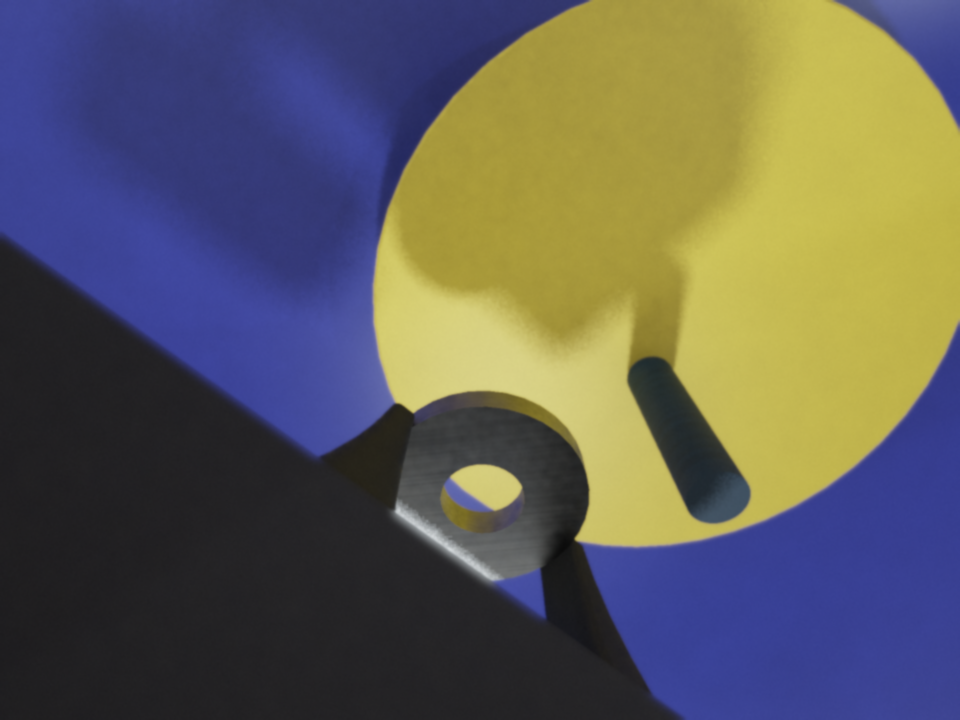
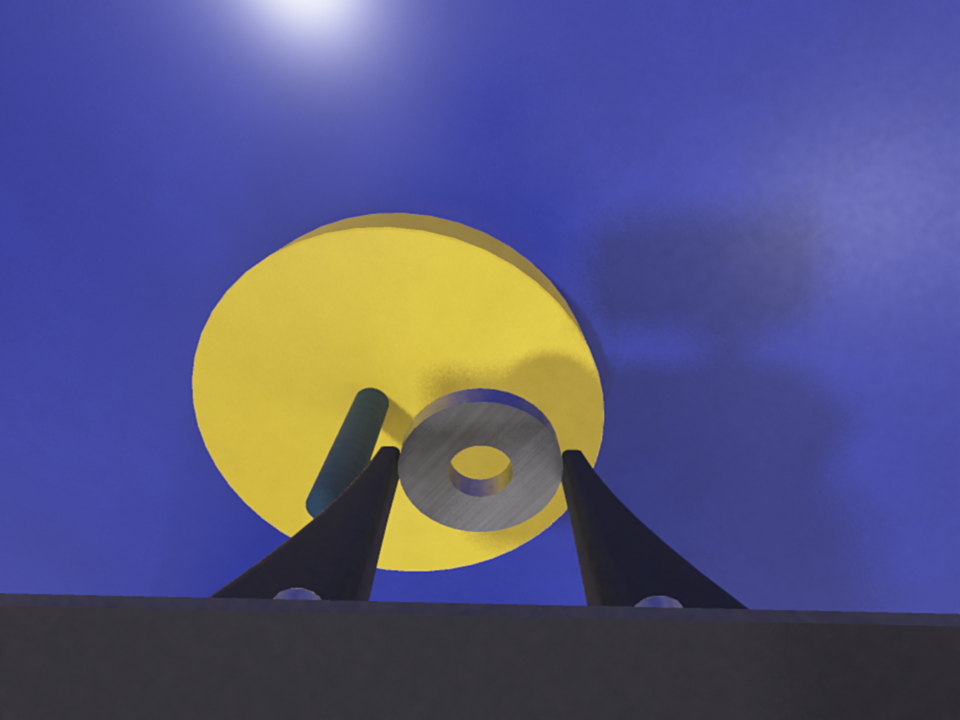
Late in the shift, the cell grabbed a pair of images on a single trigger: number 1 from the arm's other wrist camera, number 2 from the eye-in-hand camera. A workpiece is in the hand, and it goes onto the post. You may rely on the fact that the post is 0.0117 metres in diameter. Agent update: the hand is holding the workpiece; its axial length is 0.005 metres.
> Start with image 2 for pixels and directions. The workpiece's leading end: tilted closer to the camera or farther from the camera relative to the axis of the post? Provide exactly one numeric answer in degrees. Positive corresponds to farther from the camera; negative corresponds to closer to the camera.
1

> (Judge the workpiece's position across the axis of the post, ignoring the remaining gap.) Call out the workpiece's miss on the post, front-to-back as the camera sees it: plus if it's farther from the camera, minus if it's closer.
-31 mm

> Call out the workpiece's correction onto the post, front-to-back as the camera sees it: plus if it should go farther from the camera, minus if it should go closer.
+31 mm

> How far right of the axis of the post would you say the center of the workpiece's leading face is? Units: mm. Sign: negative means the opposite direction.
31

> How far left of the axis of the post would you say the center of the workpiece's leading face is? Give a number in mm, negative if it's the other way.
-31

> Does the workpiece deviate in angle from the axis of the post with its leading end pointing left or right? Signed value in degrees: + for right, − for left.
-1

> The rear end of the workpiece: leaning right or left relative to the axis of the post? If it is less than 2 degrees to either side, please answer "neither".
neither
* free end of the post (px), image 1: [718, 498]
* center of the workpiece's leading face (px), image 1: [483, 479]
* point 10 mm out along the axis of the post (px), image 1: [739, 536]
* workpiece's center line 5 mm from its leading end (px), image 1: [482, 498]
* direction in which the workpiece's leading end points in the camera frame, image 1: [0.02, -0.42, 0.91]
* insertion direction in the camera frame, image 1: [0.00, -0.43, 0.90]
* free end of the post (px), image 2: [329, 507]
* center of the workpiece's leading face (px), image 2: [480, 455]
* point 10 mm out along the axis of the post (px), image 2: [315, 539]
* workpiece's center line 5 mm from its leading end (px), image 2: [480, 470]
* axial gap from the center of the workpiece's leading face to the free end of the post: 7 mm
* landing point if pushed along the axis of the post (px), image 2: [480, 436]
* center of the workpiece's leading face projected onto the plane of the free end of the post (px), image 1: [482, 456]
